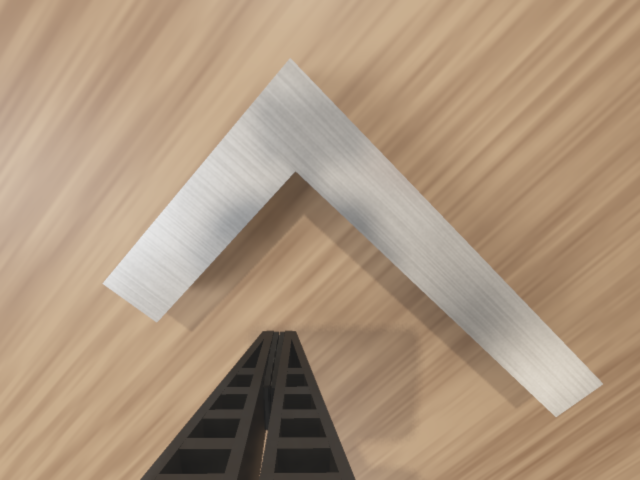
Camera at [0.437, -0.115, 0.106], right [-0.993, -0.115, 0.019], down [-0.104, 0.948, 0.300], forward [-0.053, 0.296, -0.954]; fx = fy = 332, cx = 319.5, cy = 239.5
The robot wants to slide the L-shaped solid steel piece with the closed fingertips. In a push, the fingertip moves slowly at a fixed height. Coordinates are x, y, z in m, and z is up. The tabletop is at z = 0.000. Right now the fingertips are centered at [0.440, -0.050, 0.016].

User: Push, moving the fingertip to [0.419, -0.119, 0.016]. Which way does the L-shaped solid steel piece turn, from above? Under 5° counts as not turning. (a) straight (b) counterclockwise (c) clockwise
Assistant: c

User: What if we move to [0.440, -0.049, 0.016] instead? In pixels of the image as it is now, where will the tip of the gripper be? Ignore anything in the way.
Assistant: [279, 350]

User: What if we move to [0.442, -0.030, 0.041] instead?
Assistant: [257, 470]

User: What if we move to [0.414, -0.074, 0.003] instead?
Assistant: [367, 270]

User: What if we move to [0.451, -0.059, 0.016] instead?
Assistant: [248, 321]

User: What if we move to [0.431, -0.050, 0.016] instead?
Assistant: [309, 352]
